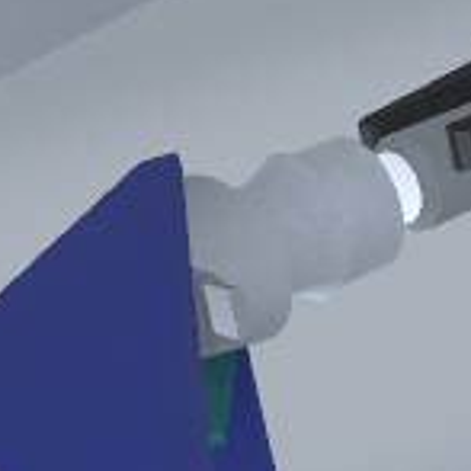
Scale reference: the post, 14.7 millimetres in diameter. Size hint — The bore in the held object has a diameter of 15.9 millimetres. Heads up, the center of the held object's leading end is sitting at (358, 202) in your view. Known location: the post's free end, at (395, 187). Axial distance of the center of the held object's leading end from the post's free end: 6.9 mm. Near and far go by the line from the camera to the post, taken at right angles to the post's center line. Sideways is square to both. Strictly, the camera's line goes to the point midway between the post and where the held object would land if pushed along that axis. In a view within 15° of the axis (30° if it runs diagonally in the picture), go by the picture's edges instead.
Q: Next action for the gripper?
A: It's lined up and straight, so guide it straight on.
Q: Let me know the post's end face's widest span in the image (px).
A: 75 px
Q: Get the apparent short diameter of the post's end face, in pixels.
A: 44 px
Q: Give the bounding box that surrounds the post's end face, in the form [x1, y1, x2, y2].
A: [370, 151, 421, 223]
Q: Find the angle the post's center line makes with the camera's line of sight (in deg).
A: 53.8 degrees
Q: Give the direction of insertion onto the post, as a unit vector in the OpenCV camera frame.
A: [0.79, -0.22, 0.58]
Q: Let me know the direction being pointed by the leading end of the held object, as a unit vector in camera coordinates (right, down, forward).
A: [0.79, -0.22, 0.58]
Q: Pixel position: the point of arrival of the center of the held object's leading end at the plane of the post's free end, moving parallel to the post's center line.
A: (395, 187)
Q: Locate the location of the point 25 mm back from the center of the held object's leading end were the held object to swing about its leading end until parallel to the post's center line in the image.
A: (210, 262)
